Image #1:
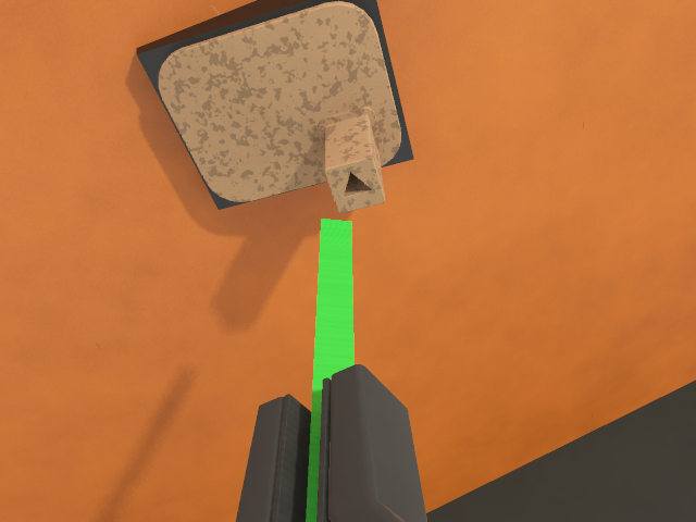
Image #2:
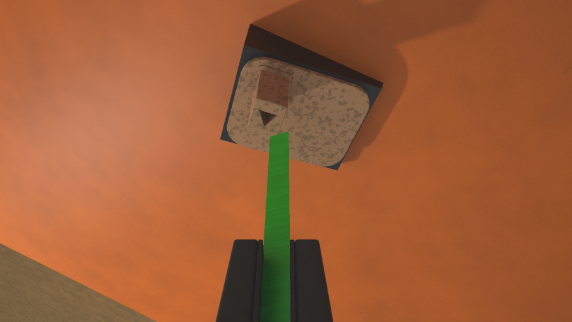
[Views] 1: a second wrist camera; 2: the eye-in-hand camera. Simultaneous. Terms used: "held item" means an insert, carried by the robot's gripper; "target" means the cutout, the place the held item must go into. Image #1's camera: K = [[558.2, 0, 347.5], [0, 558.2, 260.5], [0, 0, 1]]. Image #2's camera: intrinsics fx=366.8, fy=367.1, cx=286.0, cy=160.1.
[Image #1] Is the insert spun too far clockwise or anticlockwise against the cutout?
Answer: anticlockwise

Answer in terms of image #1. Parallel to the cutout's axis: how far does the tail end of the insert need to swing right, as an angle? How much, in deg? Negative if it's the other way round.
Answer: 1

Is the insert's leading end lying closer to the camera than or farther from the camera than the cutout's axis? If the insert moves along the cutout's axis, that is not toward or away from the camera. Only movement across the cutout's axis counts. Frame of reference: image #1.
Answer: Farther

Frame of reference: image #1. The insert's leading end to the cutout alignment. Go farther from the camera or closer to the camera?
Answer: Closer

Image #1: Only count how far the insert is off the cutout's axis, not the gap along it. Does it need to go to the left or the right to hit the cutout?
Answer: right

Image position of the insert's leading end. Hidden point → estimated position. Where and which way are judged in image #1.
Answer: (335, 226)

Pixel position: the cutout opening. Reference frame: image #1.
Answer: (355, 186)

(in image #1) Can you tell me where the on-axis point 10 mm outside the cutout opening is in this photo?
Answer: (356, 205)

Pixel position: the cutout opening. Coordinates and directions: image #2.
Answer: (267, 117)

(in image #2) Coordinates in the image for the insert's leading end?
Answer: (281, 137)

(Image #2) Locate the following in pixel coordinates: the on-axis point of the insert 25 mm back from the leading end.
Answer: (280, 177)

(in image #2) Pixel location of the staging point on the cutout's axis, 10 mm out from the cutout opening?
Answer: (265, 130)

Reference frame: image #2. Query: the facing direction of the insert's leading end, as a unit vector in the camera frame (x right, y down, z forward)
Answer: [0.00, -0.63, 0.77]

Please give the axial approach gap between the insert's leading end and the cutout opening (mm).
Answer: 14.9

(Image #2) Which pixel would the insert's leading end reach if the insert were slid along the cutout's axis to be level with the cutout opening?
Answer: (282, 118)

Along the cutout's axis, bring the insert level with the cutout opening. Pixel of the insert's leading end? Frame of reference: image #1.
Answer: (335, 196)

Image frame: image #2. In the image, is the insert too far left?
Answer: No

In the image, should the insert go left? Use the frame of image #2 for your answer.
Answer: Yes
